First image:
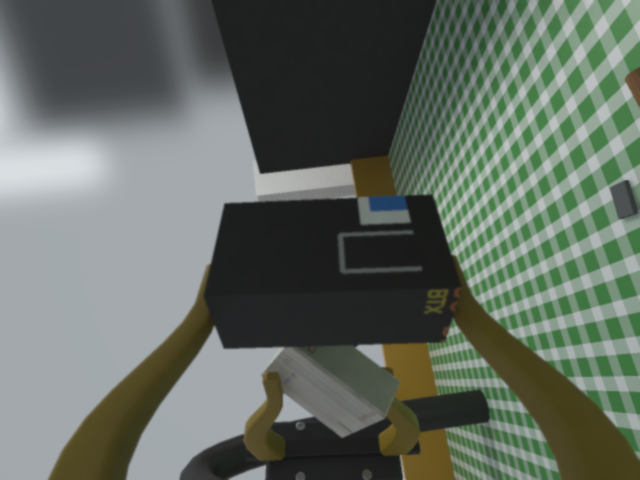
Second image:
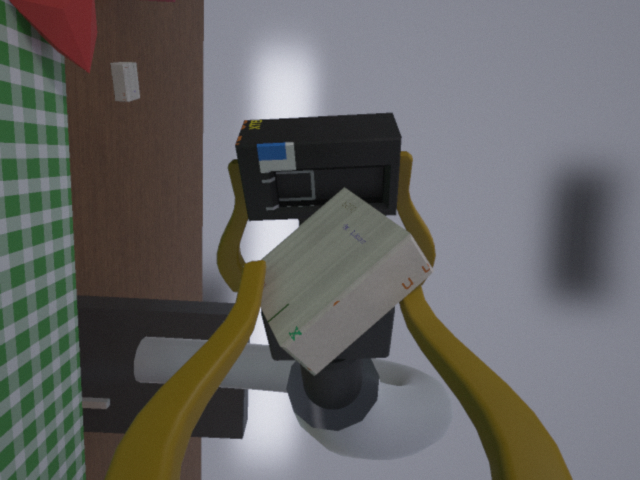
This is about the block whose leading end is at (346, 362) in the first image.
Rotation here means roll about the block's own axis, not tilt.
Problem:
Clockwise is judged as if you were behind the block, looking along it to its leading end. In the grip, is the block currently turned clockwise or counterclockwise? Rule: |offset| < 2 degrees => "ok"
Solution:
counterclockwise

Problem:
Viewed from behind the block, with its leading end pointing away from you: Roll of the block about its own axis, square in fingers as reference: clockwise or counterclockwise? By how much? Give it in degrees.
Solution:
counterclockwise, 33 degrees

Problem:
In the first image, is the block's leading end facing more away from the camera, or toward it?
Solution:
toward

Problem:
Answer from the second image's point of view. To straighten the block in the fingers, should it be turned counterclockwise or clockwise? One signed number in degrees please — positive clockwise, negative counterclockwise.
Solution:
33

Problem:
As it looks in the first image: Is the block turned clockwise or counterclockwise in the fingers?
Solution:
clockwise
